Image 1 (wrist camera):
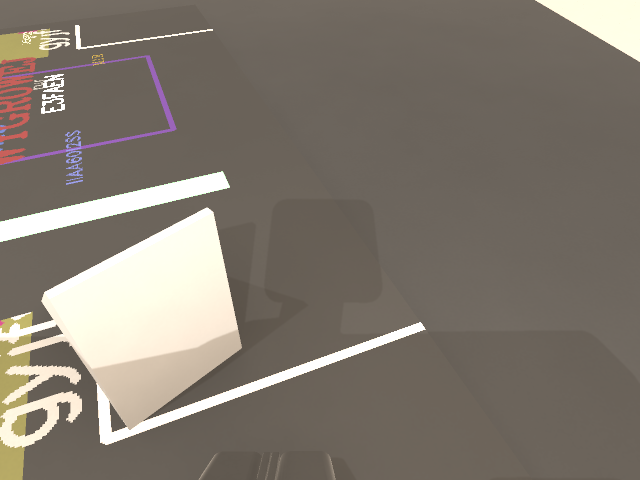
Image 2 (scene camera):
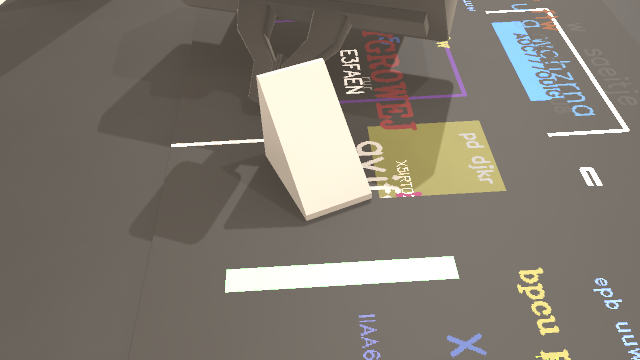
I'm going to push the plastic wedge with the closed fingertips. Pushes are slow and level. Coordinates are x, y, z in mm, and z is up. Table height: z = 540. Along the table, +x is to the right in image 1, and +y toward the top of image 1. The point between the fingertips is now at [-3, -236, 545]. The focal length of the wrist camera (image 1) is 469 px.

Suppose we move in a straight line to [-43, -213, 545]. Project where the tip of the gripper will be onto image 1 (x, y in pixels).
[100, 368]

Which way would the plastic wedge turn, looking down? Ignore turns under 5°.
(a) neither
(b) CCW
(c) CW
c
